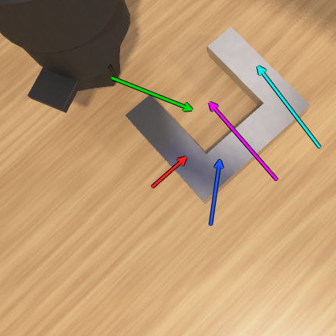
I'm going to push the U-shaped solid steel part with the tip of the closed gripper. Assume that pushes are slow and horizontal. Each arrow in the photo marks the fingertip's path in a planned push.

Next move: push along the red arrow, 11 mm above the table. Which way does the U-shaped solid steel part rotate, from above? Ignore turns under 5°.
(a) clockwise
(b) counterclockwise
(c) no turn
c
